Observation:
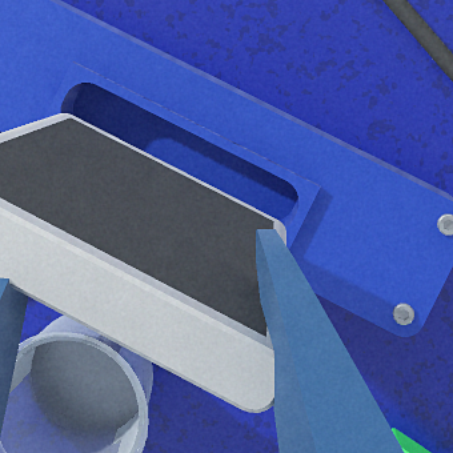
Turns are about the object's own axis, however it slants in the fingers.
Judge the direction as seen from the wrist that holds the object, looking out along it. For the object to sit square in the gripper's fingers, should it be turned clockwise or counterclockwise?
counterclockwise
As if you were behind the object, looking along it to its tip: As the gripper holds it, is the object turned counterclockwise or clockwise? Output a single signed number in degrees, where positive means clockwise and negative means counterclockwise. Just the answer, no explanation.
+26
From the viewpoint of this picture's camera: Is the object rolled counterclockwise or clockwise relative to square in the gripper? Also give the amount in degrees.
clockwise, 26 degrees
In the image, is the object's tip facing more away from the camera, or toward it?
away
